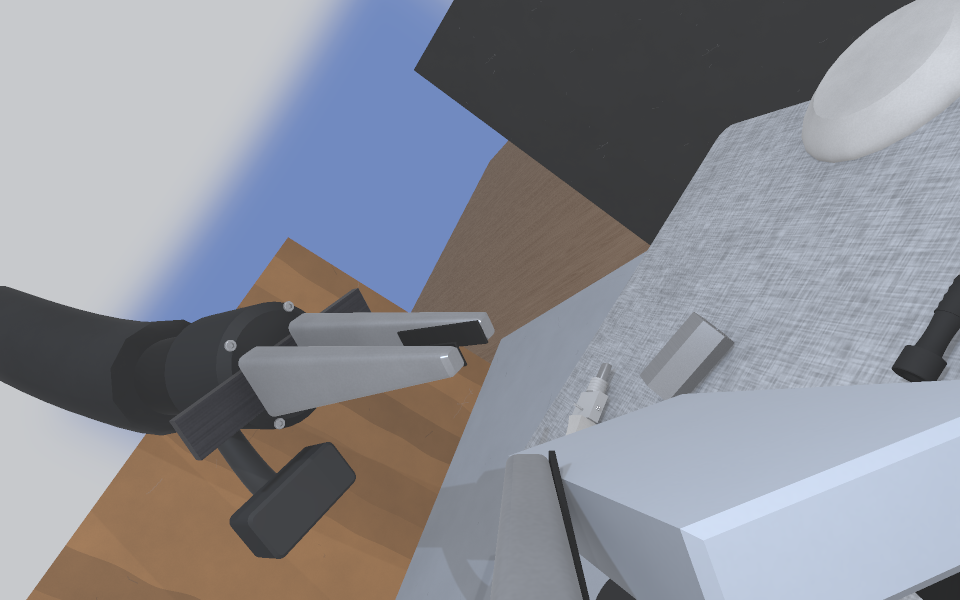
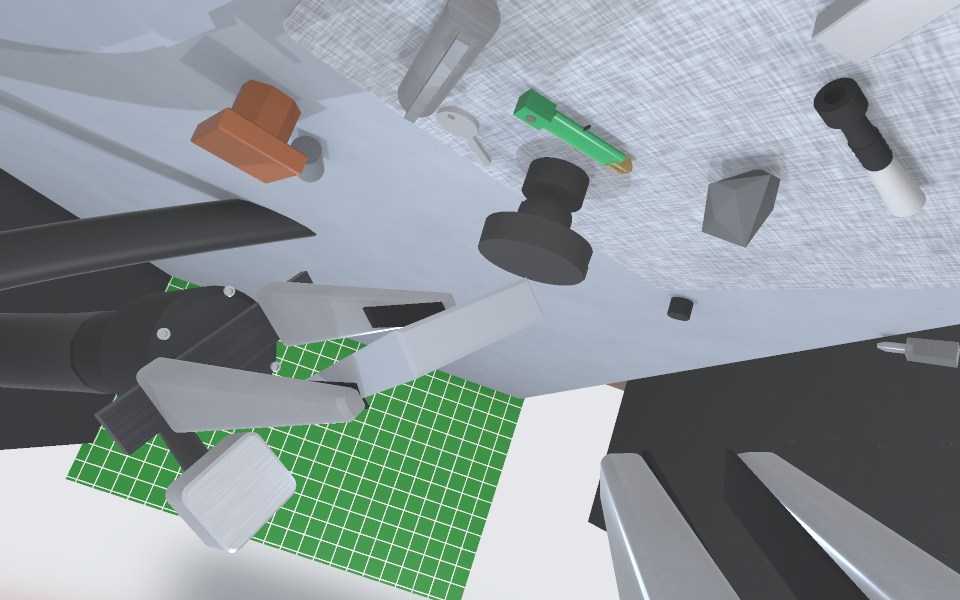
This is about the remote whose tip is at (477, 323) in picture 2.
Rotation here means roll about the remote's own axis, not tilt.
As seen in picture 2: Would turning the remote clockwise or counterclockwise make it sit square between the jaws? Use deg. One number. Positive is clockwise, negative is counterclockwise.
-18
